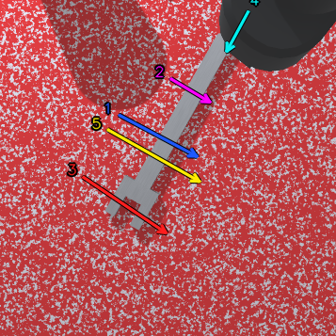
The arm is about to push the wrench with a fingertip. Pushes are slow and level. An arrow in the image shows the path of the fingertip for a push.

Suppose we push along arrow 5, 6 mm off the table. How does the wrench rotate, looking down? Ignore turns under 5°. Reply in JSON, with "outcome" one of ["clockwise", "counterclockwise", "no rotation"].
{"outcome": "counterclockwise"}
